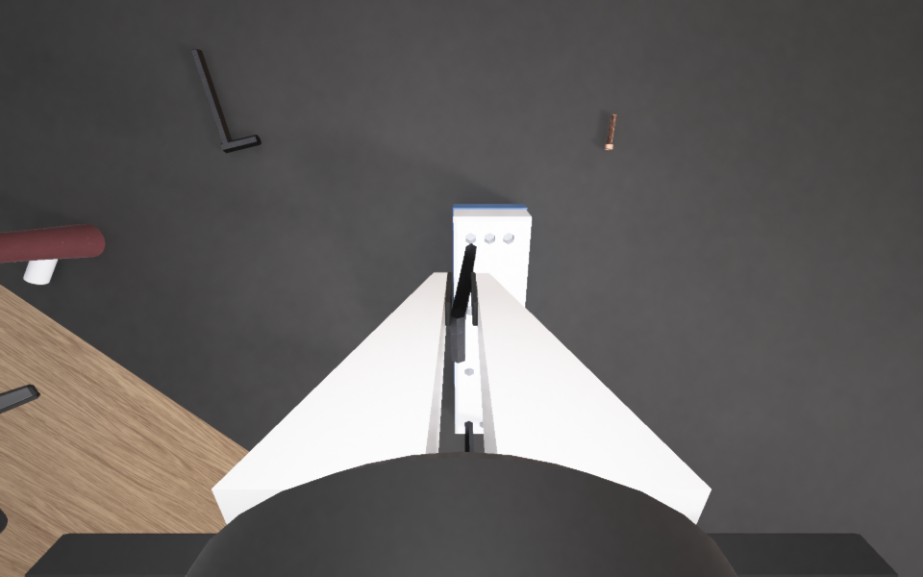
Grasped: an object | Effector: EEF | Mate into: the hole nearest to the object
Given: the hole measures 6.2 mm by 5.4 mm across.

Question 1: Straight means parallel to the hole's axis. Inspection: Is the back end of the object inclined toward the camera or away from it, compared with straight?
The back end is inclined 10° away from the camera.
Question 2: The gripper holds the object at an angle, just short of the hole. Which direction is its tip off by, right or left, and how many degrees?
Right, 7 degrees
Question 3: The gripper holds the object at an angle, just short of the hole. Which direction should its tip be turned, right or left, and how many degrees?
Left, 7 degrees
